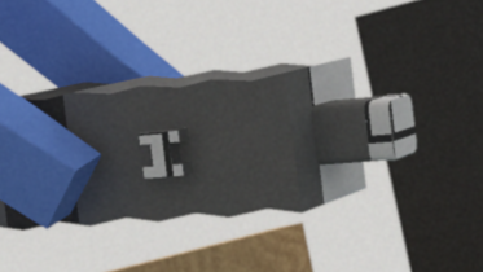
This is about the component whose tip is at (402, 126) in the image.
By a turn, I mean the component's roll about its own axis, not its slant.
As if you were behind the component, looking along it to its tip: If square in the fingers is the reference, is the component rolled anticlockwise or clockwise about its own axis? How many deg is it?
Anticlockwise, 11°
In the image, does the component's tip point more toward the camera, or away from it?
Toward
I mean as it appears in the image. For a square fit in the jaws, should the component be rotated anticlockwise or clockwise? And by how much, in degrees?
Anticlockwise, 11°
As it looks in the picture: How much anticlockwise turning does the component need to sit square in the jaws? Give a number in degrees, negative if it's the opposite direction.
11
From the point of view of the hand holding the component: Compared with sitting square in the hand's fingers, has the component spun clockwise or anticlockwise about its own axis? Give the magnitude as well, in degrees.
Anticlockwise, 11°
